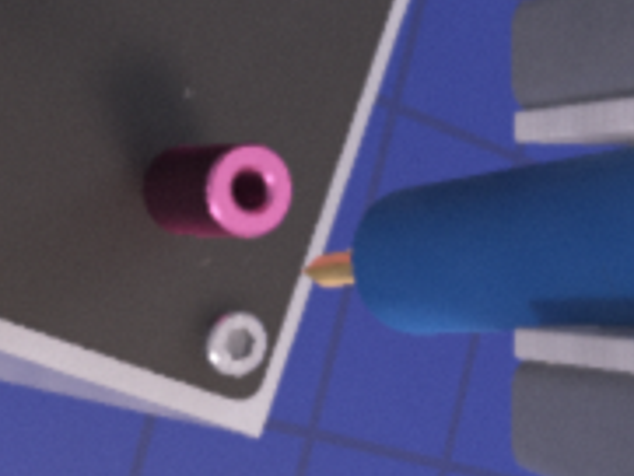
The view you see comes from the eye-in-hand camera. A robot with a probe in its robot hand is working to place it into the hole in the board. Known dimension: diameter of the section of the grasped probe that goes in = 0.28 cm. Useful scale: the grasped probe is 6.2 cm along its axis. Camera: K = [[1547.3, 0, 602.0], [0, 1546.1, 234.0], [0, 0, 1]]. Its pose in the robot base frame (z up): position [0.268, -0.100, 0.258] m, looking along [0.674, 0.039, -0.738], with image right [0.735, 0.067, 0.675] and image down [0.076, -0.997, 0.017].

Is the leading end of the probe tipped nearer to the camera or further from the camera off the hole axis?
further

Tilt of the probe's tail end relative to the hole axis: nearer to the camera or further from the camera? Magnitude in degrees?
nearer, 6°

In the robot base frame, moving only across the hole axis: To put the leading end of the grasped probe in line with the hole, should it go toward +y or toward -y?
+y

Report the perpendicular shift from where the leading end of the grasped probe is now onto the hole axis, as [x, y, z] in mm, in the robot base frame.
[0.9, 7.6, 0.0]

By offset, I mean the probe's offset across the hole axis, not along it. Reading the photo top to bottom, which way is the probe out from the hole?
Toward the bottom

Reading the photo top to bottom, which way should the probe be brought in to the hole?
Toward the top

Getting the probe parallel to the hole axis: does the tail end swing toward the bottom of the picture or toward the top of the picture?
down

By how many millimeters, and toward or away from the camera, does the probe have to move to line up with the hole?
1.3 mm away from the camera.

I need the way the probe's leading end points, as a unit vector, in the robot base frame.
[0.11, -0.07, -0.99]
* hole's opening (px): (252, 189)
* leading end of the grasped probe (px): (304, 272)
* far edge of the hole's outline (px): (271, 190)
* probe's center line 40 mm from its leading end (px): (557, 245)
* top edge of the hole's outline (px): (253, 168)
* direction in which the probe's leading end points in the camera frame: [-0.59, 0.07, 0.80]
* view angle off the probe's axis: 25°
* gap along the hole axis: 11.9 mm
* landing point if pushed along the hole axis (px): (238, 267)
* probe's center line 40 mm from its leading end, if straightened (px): (605, 291)
